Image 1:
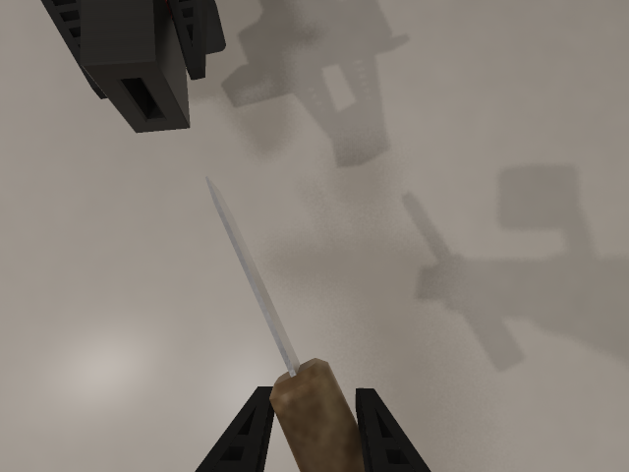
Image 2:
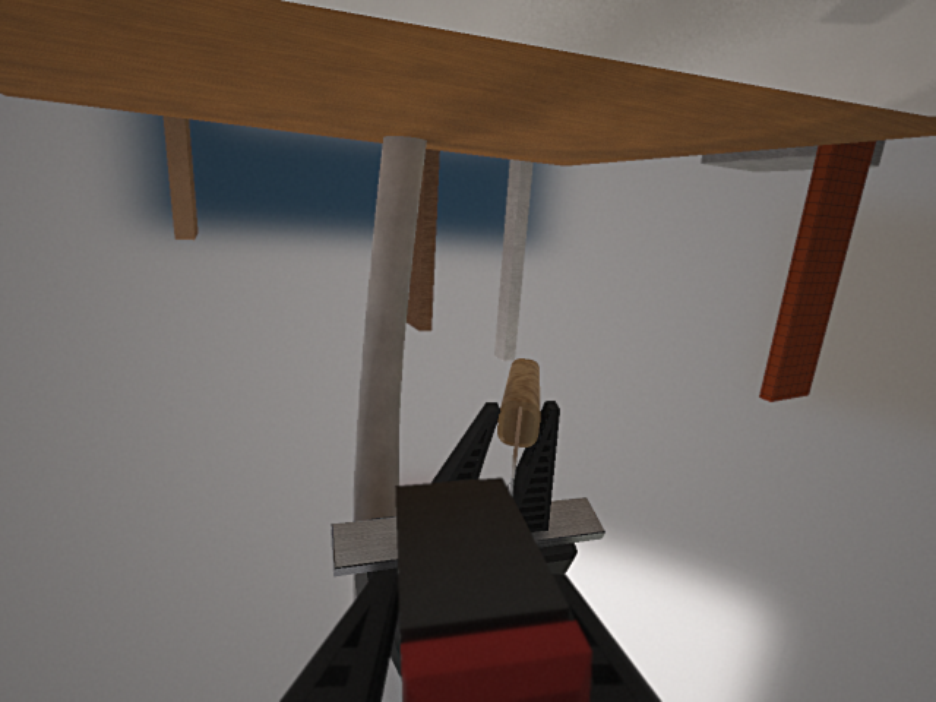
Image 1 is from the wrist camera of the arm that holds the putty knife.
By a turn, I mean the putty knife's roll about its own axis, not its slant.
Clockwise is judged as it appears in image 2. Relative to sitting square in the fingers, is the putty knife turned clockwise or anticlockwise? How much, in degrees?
1° clockwise

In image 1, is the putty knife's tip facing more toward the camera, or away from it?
away
